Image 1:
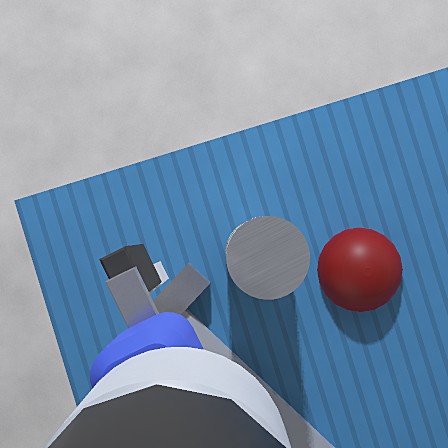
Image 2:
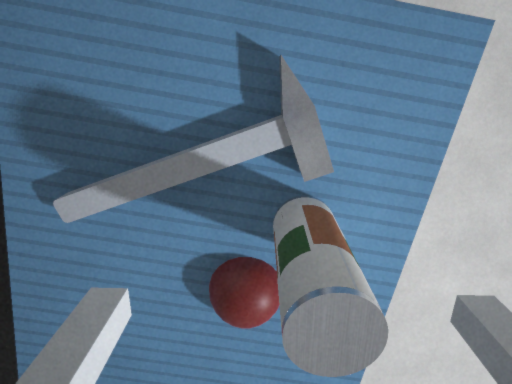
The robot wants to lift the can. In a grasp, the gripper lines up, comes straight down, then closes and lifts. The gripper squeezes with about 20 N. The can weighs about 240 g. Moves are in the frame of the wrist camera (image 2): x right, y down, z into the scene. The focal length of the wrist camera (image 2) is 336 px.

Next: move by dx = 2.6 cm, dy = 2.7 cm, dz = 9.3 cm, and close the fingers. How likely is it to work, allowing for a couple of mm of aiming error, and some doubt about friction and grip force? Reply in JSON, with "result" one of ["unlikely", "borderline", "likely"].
{"result": "likely"}

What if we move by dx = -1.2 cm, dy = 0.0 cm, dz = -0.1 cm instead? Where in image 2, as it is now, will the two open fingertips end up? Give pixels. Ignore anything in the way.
[86, 303] and [412, 310]
